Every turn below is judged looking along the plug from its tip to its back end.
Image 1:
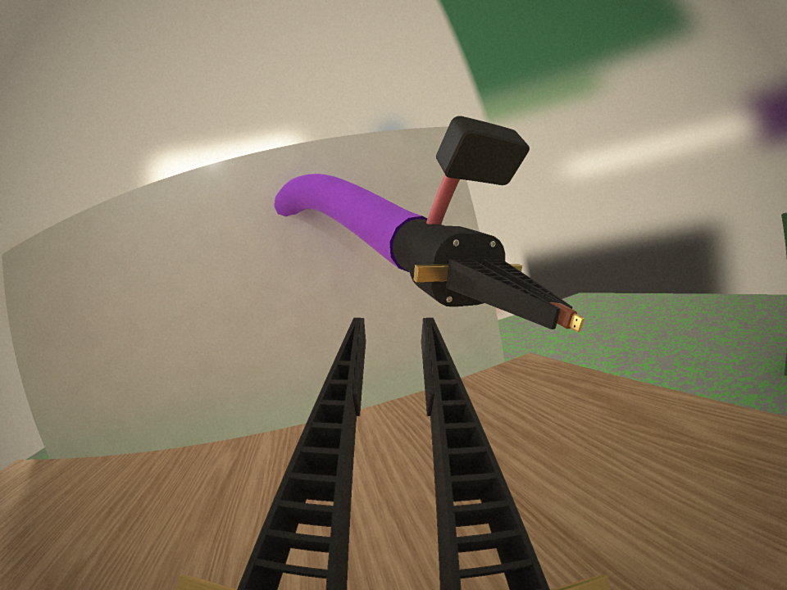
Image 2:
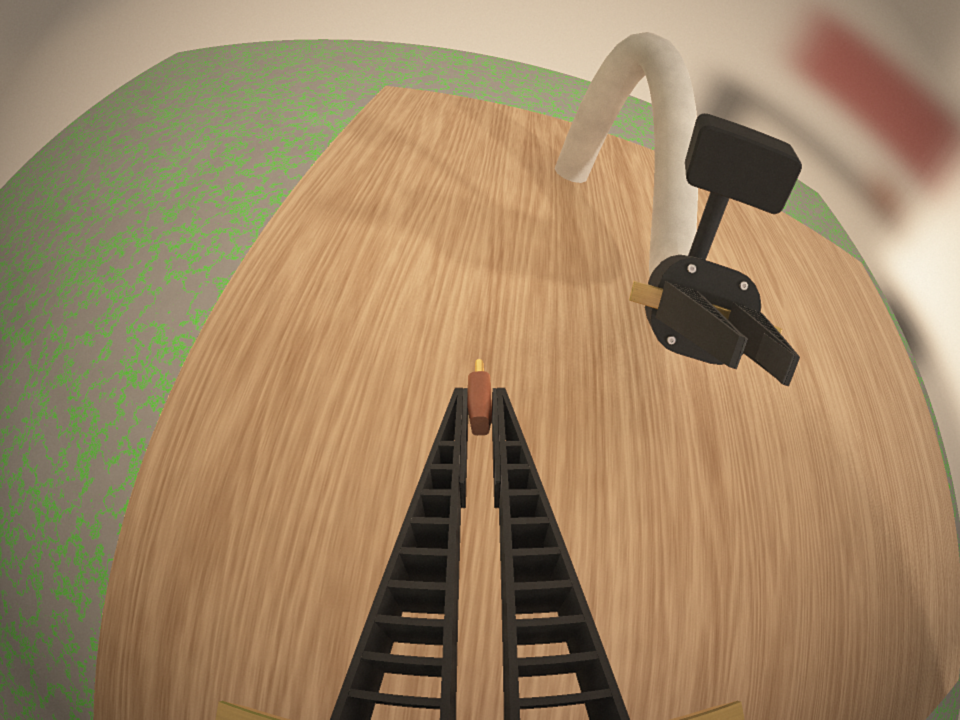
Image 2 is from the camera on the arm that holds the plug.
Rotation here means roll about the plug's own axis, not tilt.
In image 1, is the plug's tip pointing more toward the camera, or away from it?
toward
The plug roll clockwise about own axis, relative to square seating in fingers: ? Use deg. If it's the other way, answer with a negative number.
5
